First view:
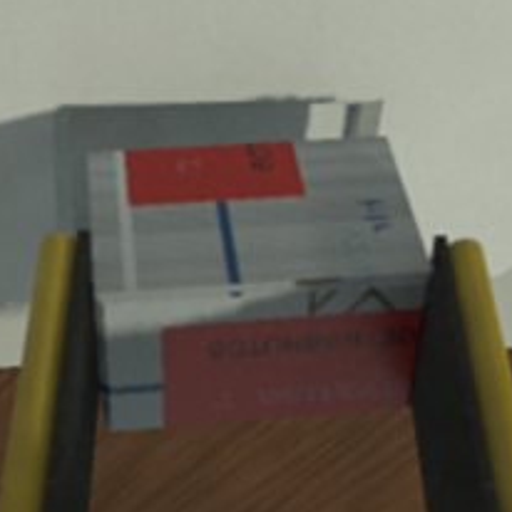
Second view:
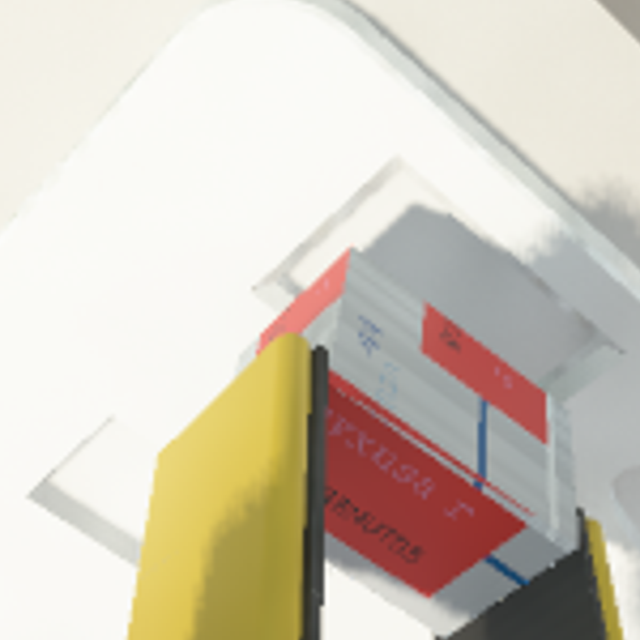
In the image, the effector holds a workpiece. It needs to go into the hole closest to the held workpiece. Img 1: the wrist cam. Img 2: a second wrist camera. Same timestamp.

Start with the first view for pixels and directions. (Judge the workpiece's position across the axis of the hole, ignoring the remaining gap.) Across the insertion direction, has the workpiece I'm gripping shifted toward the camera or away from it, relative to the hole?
It has shifted toward the camera.
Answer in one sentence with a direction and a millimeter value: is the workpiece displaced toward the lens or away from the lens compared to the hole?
It is displaced 3.6 mm toward the lens.
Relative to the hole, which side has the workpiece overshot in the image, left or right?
Right
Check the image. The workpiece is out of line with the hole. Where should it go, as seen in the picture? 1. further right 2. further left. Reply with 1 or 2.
2
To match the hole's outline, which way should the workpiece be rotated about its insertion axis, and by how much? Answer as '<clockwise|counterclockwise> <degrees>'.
clockwise 2
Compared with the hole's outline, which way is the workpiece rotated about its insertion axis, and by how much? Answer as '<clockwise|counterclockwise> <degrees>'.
counterclockwise 2
